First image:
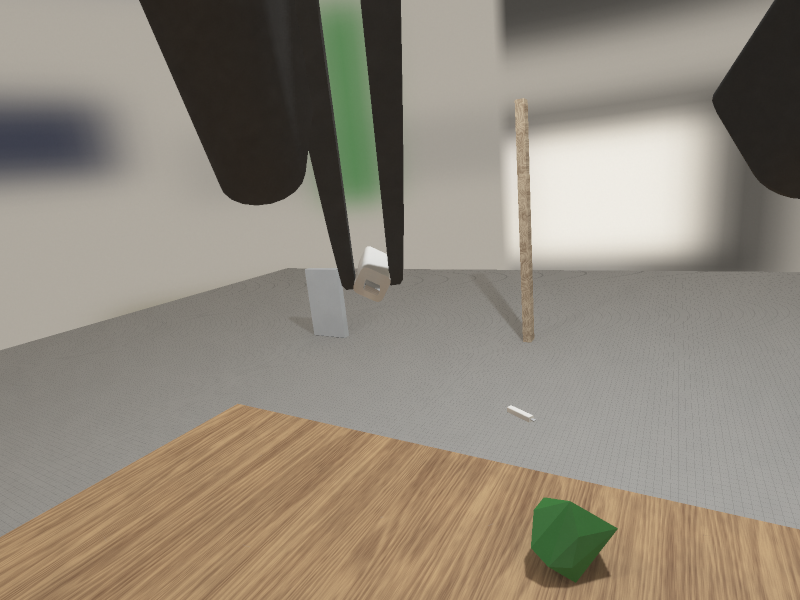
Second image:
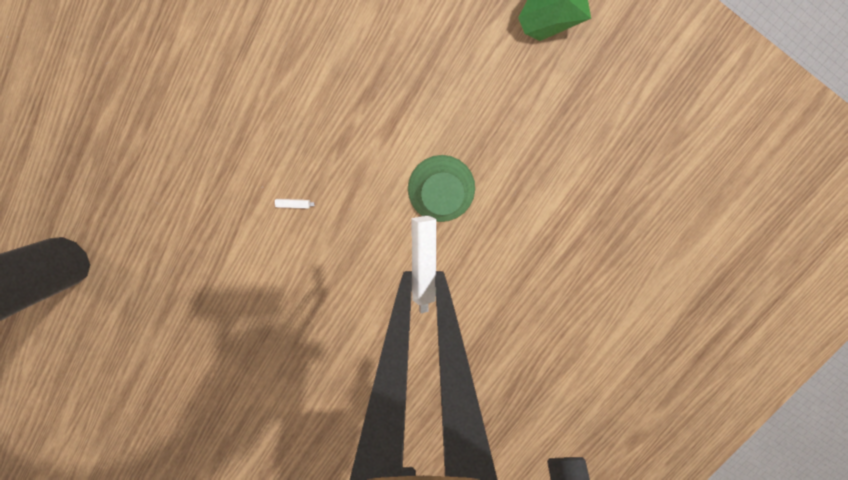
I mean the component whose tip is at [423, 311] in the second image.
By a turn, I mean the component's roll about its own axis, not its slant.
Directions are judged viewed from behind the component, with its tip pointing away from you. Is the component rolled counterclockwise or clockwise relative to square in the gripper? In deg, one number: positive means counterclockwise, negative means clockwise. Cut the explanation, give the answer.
31
